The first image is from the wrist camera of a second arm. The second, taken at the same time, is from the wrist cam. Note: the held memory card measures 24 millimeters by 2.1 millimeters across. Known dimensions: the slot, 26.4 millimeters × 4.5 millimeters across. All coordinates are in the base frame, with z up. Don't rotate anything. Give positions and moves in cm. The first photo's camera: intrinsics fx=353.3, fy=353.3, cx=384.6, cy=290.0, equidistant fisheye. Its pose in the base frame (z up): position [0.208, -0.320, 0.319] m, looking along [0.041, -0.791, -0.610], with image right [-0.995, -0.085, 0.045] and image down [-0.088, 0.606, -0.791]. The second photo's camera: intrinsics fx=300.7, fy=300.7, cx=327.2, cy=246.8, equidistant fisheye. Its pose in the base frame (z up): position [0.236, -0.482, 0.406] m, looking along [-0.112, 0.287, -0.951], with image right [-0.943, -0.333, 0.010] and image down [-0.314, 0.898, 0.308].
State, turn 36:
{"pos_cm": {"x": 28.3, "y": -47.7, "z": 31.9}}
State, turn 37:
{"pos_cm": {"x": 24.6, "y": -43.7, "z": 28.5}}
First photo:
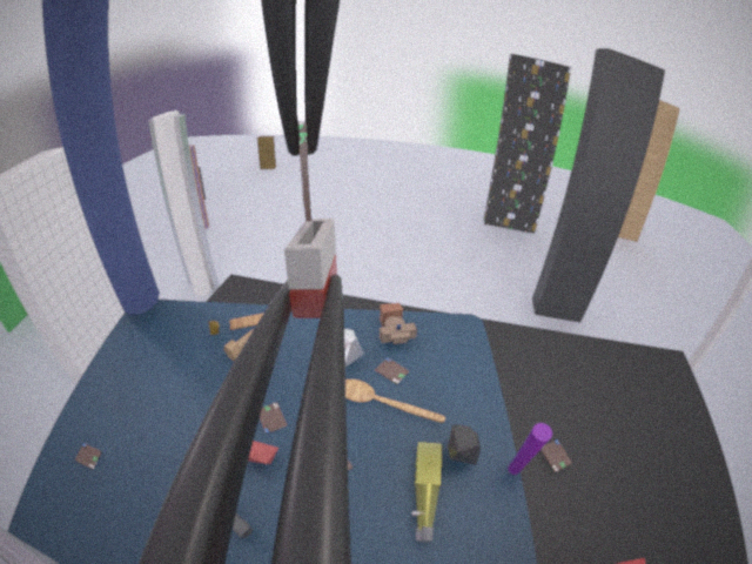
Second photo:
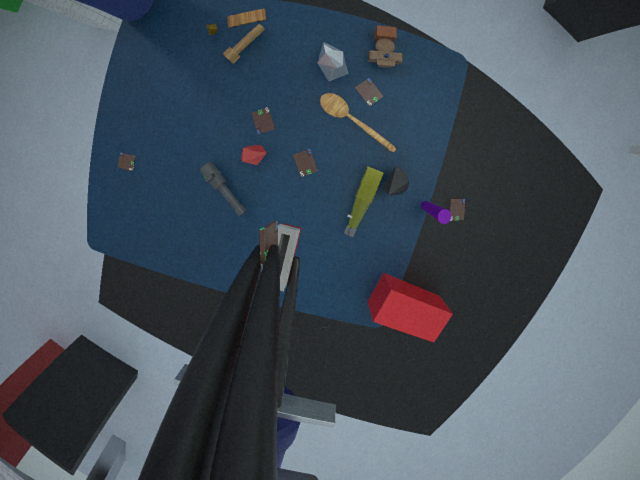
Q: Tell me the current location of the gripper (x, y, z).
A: {"x": 24.6, "y": -43.7, "z": 28.5}
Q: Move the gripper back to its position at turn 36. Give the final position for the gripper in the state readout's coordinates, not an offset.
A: {"x": 28.3, "y": -47.7, "z": 31.9}
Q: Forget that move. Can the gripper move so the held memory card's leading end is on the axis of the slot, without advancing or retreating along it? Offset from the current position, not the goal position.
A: {"x": -0.4, "y": 0.7, "z": 0.2}
